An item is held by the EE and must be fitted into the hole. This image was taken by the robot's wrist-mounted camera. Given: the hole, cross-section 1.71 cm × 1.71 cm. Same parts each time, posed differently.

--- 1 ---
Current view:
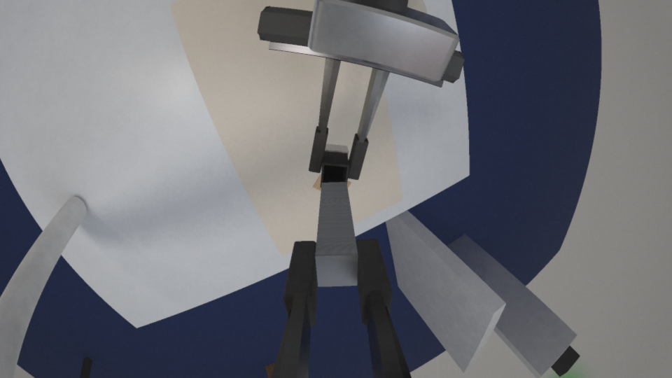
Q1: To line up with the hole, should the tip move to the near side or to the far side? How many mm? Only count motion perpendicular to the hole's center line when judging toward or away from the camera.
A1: Near side, 4.4 mm
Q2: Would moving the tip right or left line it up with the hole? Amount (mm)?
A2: Right, 0.4 mm
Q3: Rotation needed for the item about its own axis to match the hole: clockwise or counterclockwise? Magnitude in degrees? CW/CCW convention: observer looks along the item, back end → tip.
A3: Clockwise, 8 deg
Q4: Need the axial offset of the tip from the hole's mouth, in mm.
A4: 21.9 mm

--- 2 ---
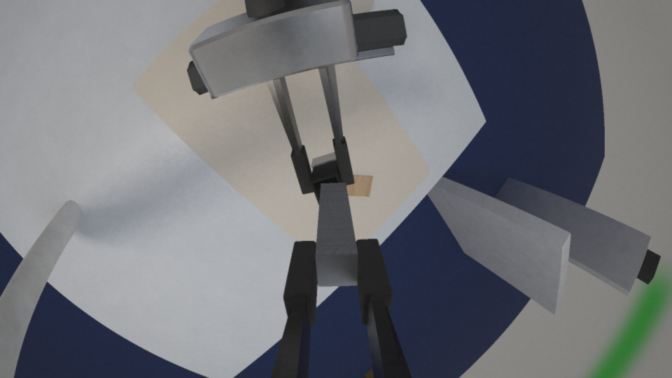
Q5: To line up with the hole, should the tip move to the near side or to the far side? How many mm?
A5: Far side, 1.0 mm
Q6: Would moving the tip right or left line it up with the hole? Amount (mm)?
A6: Left, 4.0 mm
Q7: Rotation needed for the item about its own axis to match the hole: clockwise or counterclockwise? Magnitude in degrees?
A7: Counterclockwise, 16 deg
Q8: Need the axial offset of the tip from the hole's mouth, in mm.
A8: 9.5 mm

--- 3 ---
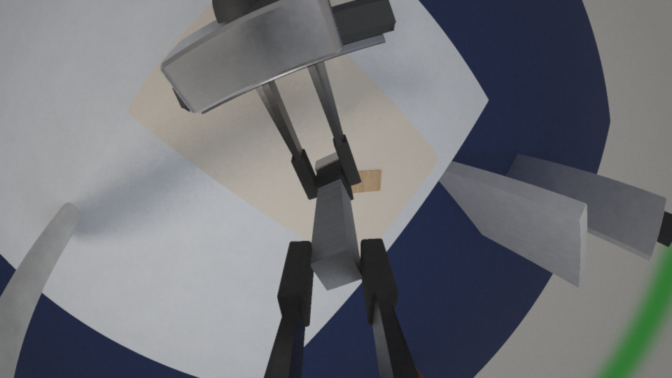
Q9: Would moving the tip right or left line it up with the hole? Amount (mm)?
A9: Right, 0.2 mm
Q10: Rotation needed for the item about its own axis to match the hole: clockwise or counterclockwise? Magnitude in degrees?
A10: 0 deg
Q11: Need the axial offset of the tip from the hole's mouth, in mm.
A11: 1.0 mm
